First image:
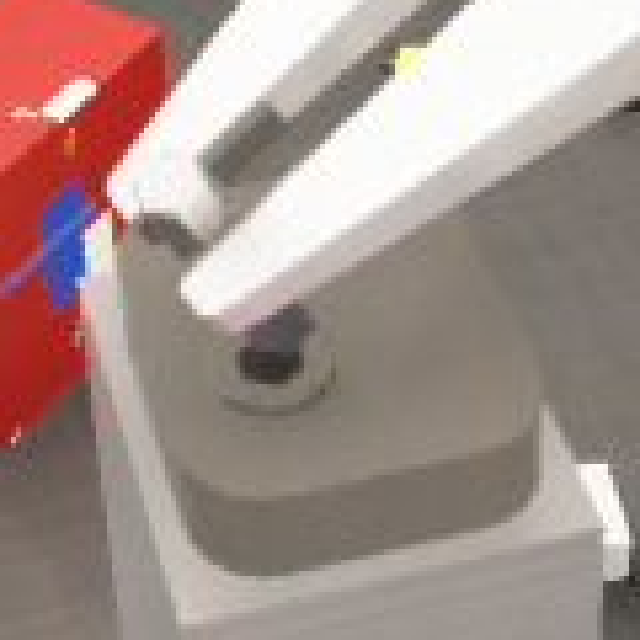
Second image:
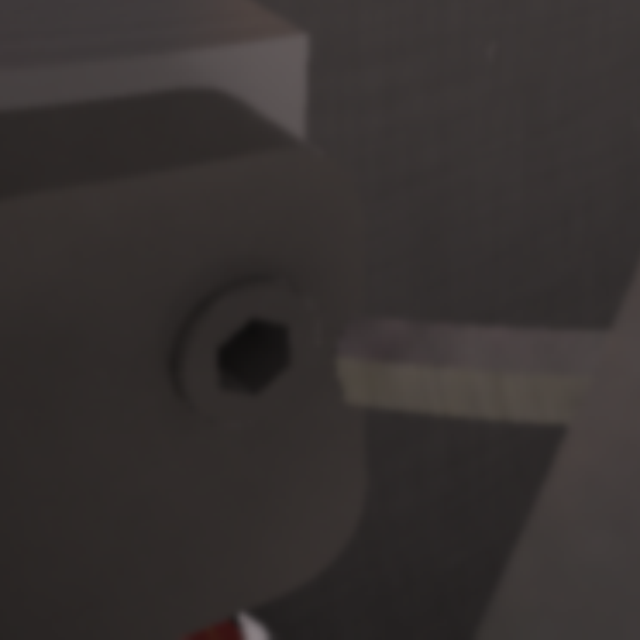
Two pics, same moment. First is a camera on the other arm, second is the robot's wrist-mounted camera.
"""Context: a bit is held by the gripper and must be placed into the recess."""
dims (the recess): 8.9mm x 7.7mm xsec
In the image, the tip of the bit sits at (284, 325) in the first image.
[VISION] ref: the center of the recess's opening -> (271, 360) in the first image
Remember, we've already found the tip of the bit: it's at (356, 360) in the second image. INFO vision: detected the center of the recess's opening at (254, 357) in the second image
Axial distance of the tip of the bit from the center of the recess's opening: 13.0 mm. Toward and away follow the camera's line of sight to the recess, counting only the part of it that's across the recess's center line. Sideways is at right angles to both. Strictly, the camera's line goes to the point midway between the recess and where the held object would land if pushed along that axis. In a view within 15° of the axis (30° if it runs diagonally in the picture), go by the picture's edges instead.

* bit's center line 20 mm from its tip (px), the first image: (223, 250)
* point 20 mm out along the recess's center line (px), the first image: (264, 233)
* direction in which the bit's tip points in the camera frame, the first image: [0.33, 0.48, 0.81]
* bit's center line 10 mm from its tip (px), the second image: (477, 372)
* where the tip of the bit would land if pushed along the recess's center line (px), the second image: (252, 284)
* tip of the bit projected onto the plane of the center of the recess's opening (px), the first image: (288, 406)
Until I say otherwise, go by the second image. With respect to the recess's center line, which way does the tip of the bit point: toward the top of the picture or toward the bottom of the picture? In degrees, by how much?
27° down
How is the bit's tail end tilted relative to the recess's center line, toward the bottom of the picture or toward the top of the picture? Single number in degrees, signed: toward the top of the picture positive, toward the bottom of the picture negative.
27
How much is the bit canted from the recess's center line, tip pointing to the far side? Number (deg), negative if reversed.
-2
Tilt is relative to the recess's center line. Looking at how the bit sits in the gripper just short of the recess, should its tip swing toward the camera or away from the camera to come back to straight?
Its tip should swing 2° away from the camera.
